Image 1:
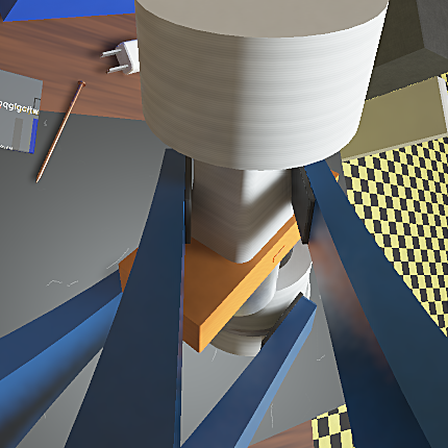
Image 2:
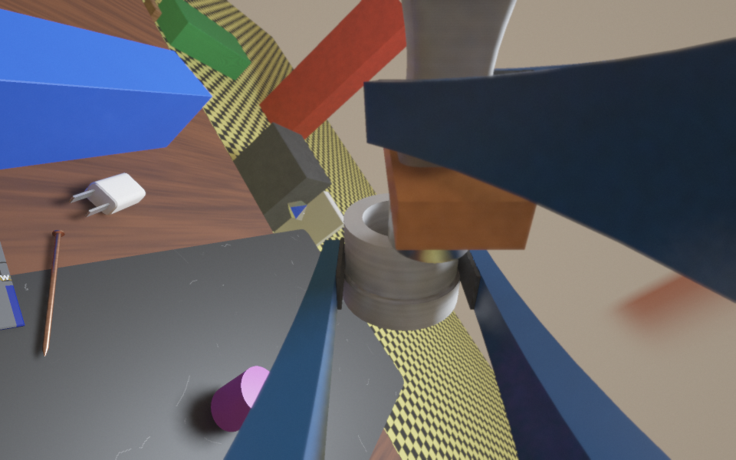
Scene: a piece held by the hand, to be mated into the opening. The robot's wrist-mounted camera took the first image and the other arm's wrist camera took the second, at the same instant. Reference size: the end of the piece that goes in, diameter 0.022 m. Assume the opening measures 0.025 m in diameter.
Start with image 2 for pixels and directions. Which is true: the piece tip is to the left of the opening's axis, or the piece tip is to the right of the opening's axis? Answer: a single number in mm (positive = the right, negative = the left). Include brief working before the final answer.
Tip at (428, 240), opening at (402, 217)
Gap along the axis ≈ 1.1 mm
Pushed straight in, it lands at (428, 244)
Its miss has a component of 27.1 px to the right
Scale that way ≈ 3.48 px/mm
Offset = 27.1 / 3.48 = 7.8 mm
So: 7.8

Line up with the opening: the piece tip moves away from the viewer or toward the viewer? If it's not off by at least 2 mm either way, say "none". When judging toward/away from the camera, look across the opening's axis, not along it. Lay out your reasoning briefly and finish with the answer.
Image 2: tip at (428, 240), opening at (402, 217)
Image 1: tip at (234, 281), opening at (250, 240)
Let g be the gap along the axis, d the offset away from image 2's camera, and s the offset to the right in image 2
s ≈ 7.8 mm
In image 2 it looks -6.0 mm out along the axis: 0.88 g + 0.47 d - 0.02 s = -6.0
In image 1 it looks -3.1 mm across the axis (right is positive): 0.63 d + 0.78 s = -3.1
Solving: g = 1.1 mm, d = -14.6 mm
So: away
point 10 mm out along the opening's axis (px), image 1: (252, 217)
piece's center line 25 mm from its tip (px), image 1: (239, 215)
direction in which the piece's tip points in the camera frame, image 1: [0.01, 0.81, 0.59]
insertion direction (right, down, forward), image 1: [0.01, 0.81, 0.59]
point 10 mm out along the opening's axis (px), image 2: (404, 187)
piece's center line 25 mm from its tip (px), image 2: (437, 149)
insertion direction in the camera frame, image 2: [0.00, 0.86, 0.50]
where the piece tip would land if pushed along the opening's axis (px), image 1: (234, 284)
